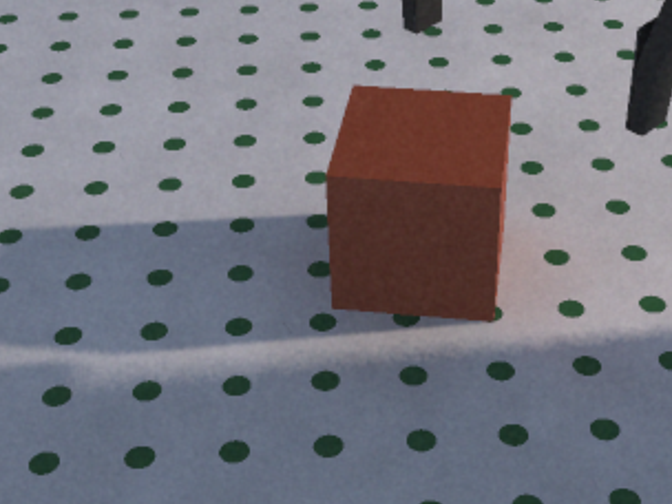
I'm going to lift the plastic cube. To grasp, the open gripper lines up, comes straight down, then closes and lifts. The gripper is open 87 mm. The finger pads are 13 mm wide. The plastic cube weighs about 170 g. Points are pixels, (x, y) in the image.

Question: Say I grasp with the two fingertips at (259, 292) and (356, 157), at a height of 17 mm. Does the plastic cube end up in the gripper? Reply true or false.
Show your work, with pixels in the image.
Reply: Way in: clear.
The fingers overlap it by 41 mm from their tips.
They meet a corner or a slope.
That's too steep for friction to hold.
Answer: false
